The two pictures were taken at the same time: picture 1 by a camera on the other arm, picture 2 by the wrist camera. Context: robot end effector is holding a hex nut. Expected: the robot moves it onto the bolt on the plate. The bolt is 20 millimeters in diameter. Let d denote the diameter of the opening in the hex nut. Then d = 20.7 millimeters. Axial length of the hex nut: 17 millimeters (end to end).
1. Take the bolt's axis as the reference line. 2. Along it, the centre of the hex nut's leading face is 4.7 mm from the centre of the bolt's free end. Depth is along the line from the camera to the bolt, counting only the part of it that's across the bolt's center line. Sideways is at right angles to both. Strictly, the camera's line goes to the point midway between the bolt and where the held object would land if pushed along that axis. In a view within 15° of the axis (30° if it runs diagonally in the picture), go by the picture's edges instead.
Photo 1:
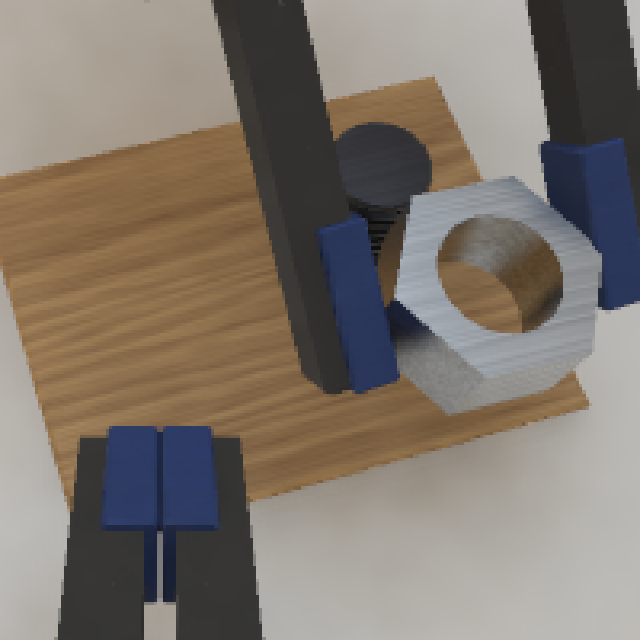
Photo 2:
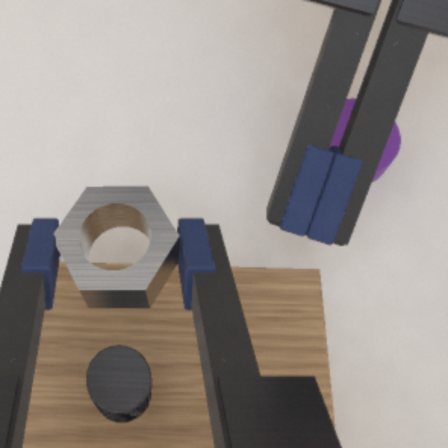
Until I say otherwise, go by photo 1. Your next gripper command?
Swing the hex nut's upper end 6 degrees left, pivoting on its leading end. Shift the hex nut 23.9 mm left and 25.6 mm away from the camera. Then slide it straight on.
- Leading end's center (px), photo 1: (462, 316)
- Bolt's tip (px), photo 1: (381, 163)
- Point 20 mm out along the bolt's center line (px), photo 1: (404, 99)
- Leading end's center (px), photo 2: (121, 257)
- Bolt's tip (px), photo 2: (118, 378)
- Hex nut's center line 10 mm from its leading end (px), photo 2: (117, 245)
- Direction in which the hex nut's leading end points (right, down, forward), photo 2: [0.12, 0.49, 0.86]
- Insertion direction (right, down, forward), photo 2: [0.04, 0.44, 0.90]
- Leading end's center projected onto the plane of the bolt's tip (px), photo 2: (122, 262)
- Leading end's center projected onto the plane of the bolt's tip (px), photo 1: (455, 328)
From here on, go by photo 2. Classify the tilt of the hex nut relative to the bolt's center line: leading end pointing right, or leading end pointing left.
Right
